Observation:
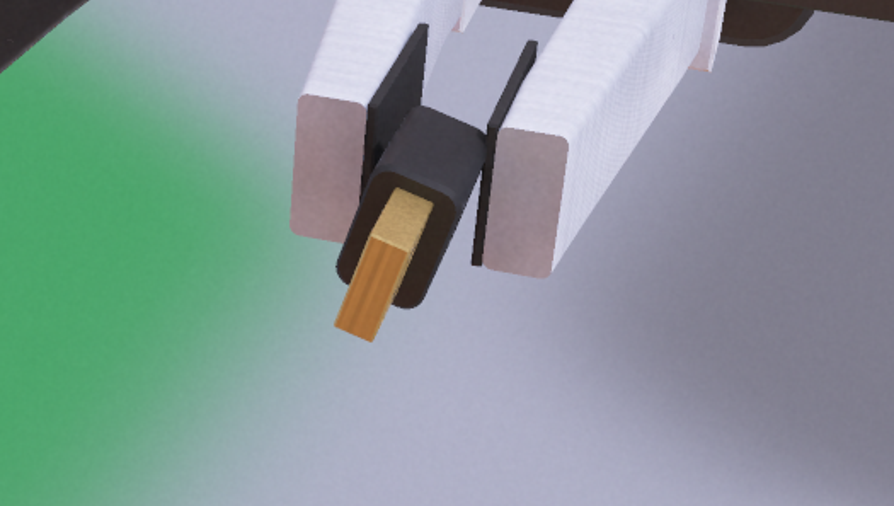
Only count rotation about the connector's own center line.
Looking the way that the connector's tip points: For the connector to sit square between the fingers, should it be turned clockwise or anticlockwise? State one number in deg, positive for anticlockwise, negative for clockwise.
-15

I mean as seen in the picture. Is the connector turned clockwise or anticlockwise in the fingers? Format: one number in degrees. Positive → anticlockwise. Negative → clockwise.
-15

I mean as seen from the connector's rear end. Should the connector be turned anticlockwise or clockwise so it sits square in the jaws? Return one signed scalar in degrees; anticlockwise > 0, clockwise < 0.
-15

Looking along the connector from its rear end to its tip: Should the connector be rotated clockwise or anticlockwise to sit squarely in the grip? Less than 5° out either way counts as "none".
Clockwise
